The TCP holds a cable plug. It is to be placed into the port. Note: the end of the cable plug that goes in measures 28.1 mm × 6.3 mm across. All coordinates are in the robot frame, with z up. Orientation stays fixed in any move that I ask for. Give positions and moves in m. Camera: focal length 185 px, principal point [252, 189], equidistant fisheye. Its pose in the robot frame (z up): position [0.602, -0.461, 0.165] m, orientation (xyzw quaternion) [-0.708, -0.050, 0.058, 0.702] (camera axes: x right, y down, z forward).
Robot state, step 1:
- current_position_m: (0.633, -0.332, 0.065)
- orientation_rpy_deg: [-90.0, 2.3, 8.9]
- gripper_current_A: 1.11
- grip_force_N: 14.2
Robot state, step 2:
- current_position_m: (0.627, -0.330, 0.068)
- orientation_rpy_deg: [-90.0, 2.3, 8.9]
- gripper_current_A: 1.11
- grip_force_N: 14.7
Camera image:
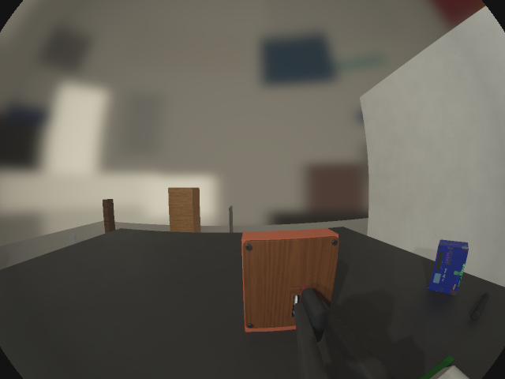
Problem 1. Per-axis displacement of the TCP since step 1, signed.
(-0.006, 0.002, 0.003)
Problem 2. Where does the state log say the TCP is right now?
(0.627, -0.330, 0.068)
